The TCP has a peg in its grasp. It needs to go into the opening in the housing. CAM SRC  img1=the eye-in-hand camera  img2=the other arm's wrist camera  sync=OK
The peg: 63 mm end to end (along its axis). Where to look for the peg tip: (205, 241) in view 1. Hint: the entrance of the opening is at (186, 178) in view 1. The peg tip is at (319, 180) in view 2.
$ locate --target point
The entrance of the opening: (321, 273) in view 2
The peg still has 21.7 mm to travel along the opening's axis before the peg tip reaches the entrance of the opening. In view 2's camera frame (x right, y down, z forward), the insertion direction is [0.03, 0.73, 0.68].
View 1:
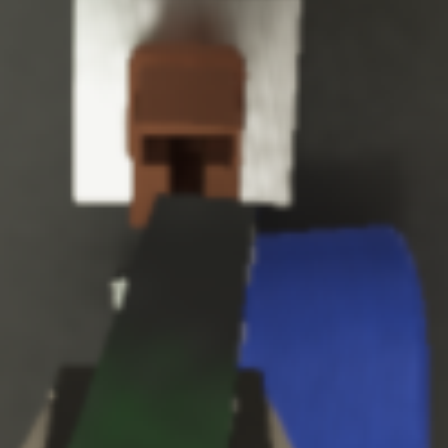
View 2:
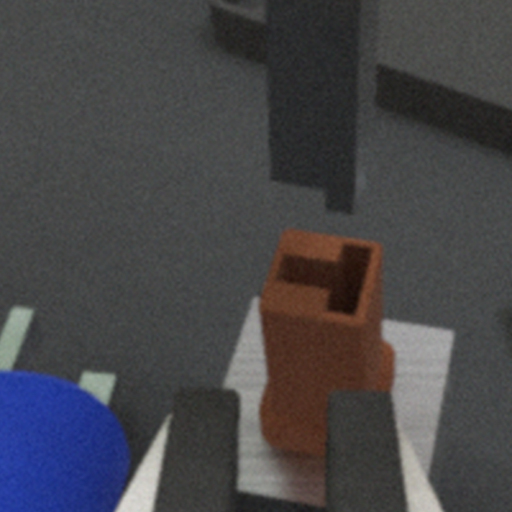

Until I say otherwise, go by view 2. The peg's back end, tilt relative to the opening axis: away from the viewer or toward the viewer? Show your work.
If it were straight, the peg would be seen about 43° from end-on
It's seen about 49° from end-on
Its back end leans 49 - 43 = 6° away from the viewer, so its tip points toward the viewer
So: away
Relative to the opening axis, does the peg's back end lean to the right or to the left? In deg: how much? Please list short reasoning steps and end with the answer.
Tip at (319, 180)
20 mm back along its center line: (319, 50)
If it were straight, that would be at (312, 61)
The difference has a component of 7.8 px to the right
At about 8.55 px/mm, that's 7.8 / 8.55 = 0.9 mm
Its back end leans asin(0.9 / 20) = 3° that way, so its tip points to the left
So: right, 3 degrees
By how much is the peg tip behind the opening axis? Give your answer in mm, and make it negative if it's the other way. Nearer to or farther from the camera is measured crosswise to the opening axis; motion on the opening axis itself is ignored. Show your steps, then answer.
View 2: tip at (319, 180), opening at (321, 273)
View 1: tip at (205, 241), opening at (186, 178)
Let g be the gap along the axis, d the offset away from view 2's camera, and s the offset to the right in view 2
s ≈ 0.4 mm
In view 2 it looks 11.9 mm out along the axis: 0.63 g + 0.78 d = 11.9
In view 1 it looks 2.0 mm across the axis (right is positive): -0.97 d - 0.23 s = 2.0
Solving: g = 21.6 mm, d = -2.2 mm
So: -2.2
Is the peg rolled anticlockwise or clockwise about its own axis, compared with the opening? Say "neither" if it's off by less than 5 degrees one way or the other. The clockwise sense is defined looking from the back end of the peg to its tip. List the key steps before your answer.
Across its tip, its midline runs from (274, 173) to (364, 187)
Matched to the opening, that would run from (274, 173) to (364, 187)
So it's rolled about 0°
So: neither
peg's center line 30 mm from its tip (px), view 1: (176, 377)
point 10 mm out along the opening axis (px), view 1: (187, 208)
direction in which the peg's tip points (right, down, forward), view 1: [0.08, -0.28, 0.96]
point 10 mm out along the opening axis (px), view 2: (318, 227)
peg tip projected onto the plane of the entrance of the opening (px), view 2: (325, 285)
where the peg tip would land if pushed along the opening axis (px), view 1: (201, 171)
